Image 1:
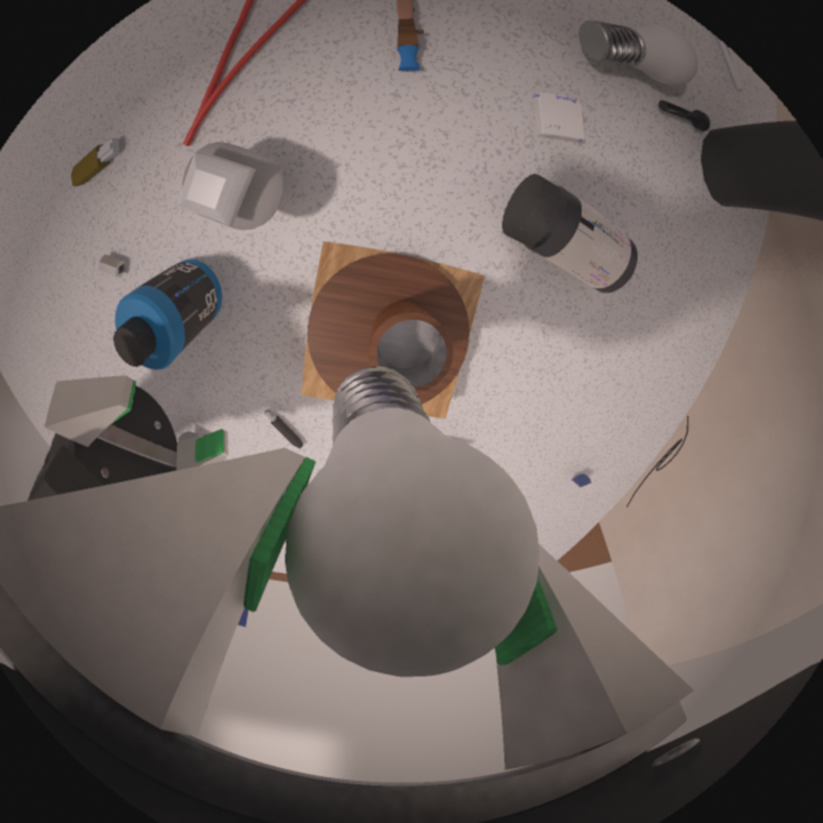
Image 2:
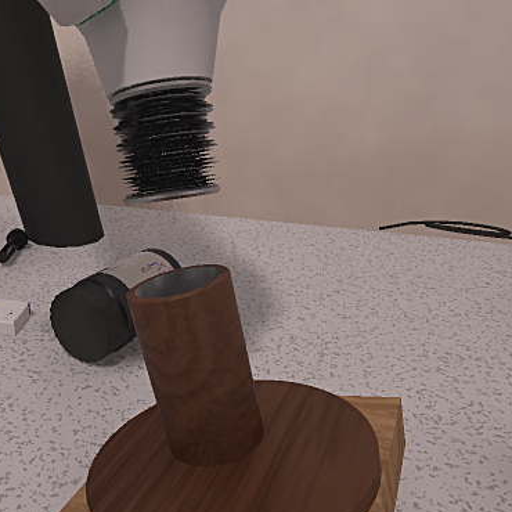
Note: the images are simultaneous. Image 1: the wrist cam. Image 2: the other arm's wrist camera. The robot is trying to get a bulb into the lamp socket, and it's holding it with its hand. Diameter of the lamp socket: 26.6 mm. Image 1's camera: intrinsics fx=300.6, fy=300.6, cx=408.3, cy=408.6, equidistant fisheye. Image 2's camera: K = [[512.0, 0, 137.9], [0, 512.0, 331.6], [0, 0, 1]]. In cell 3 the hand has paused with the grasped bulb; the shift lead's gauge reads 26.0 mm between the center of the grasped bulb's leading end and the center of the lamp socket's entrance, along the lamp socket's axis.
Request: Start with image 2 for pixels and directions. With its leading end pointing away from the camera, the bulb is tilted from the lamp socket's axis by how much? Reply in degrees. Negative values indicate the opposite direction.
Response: -5
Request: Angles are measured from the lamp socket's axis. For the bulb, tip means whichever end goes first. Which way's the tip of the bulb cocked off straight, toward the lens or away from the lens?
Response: Toward
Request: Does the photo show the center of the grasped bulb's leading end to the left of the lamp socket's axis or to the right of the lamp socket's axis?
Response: right
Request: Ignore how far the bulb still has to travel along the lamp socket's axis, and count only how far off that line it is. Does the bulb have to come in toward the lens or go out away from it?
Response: out
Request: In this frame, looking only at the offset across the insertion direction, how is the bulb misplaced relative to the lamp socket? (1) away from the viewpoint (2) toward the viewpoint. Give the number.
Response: 2
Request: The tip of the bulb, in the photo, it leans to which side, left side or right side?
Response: left
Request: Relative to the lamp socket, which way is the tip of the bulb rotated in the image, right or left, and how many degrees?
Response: Left, 7 degrees
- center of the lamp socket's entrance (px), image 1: [411, 354]
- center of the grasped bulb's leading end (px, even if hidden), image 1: [374, 404]
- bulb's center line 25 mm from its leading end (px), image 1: [386, 454]
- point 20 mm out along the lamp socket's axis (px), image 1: [417, 370]
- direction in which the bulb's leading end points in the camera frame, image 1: [-0.21, -0.49, 0.85]
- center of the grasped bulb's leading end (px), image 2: [171, 198]
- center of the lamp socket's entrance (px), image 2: [177, 281]
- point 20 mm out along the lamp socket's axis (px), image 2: [160, 217]
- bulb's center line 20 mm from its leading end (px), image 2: [162, 116]
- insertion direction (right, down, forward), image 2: [0.26, 0.91, 0.33]
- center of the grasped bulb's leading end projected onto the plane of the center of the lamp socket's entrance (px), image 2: [194, 292]
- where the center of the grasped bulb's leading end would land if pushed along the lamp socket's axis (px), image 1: [376, 377]
